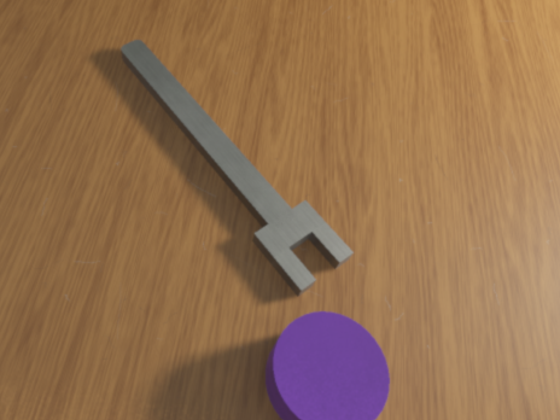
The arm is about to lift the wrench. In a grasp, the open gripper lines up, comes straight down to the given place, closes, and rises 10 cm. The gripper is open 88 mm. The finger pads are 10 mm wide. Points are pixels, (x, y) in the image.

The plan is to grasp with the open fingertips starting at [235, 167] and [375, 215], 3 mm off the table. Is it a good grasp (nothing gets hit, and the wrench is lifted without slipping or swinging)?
No.
